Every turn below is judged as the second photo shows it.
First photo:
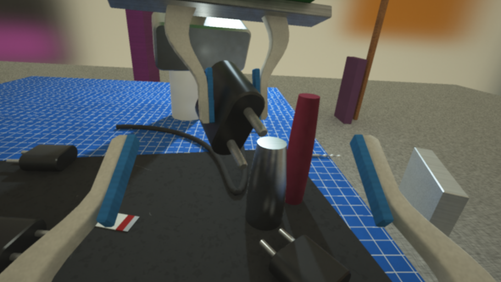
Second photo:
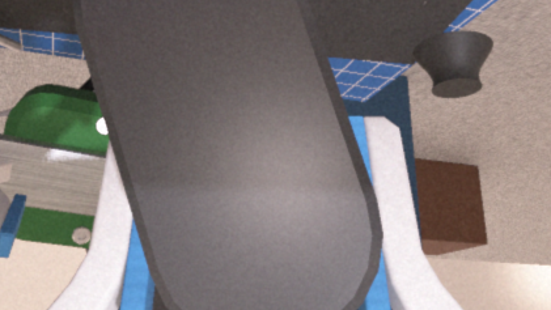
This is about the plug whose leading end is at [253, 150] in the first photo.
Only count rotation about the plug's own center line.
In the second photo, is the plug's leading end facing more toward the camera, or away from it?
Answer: away

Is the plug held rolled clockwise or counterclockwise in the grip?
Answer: counterclockwise

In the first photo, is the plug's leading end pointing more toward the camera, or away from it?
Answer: toward
